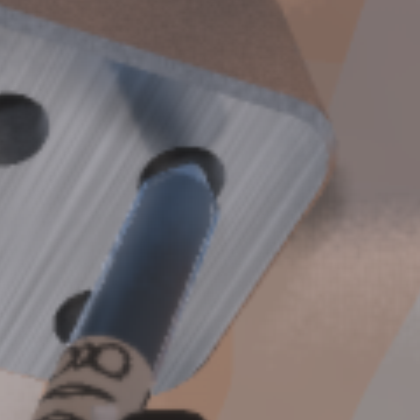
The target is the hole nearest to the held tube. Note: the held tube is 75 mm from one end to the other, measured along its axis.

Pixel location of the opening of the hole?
(181, 181)
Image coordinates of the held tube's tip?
(192, 172)
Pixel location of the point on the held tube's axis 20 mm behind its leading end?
(149, 274)
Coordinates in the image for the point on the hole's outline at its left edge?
(138, 195)
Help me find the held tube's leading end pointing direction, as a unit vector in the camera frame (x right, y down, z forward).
[0.32, -0.45, 0.84]
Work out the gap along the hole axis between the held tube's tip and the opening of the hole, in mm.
2.4 mm
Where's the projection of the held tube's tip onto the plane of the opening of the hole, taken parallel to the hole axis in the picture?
(188, 157)
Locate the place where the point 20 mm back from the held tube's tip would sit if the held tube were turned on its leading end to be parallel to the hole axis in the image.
(235, 302)
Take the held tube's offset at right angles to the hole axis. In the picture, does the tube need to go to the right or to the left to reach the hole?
It needs to go to the left.
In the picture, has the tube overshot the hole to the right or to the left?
It has overshot to the right.
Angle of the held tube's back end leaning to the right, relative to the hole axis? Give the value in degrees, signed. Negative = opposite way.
-20
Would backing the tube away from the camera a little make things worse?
No
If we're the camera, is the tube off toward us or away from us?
toward us
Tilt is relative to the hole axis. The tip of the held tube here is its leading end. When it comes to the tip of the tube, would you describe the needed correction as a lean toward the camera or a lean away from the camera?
Toward
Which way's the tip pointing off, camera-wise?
Away from the camera.
